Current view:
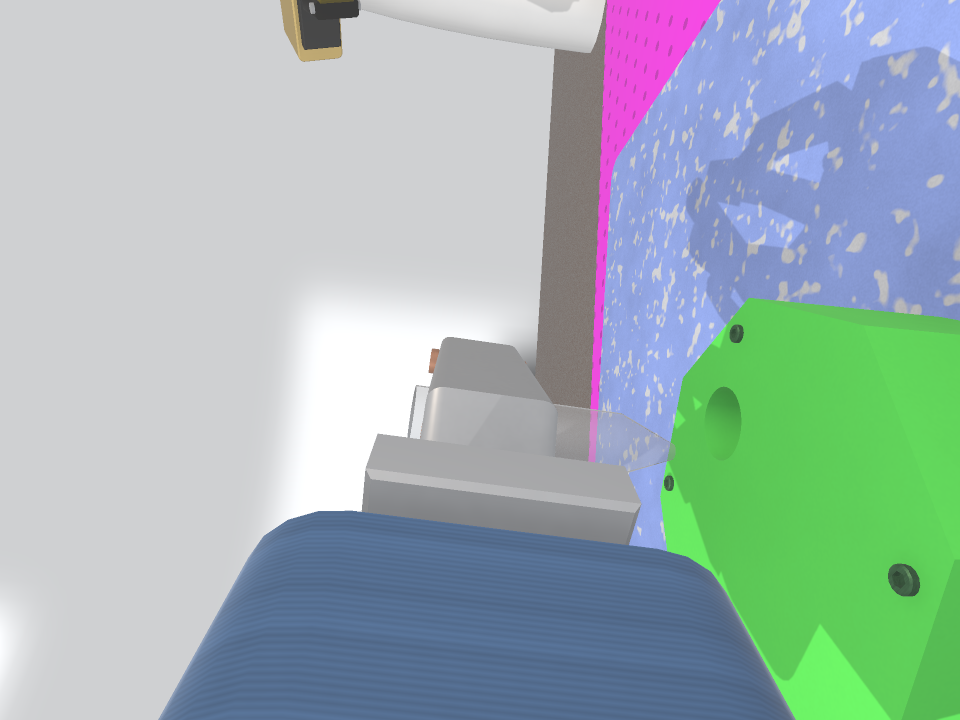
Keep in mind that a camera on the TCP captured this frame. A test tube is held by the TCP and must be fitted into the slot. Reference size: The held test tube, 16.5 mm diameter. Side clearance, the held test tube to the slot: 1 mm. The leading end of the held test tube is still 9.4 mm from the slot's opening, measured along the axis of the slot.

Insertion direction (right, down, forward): [0.99, 0.09, 0.06]
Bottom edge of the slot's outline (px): [720, 460]
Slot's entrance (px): [721, 423]
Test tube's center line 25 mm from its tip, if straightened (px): [578, 444]
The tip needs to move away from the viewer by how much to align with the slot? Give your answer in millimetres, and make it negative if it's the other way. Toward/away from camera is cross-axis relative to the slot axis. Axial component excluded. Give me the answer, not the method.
-7.2
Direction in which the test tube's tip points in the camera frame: [0.99, 0.14, 0.06]
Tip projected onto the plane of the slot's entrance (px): [706, 454]
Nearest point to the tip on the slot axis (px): [685, 420]
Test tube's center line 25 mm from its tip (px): [579, 439]
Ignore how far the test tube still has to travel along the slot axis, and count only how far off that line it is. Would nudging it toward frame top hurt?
No
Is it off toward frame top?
No
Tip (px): [672, 451]
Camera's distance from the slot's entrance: 15.4 cm
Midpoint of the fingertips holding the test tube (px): [461, 417]
